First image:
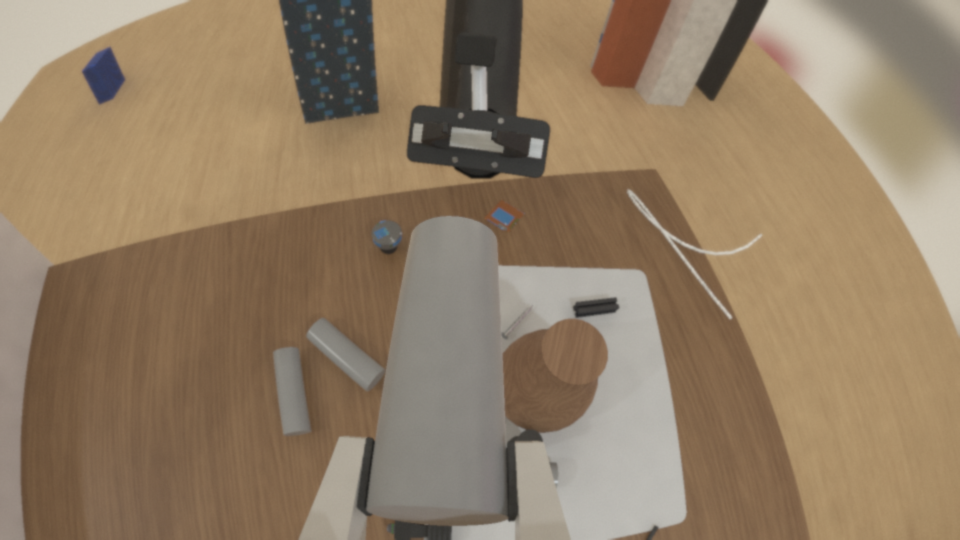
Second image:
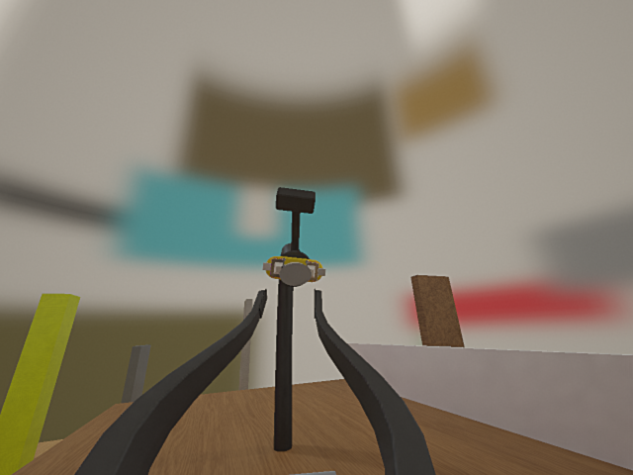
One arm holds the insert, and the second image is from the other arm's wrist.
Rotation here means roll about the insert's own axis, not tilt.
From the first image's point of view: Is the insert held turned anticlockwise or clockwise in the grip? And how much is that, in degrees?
clockwise, 6.4°
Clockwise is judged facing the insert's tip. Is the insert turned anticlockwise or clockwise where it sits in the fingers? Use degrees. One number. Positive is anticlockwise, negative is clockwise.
6.4
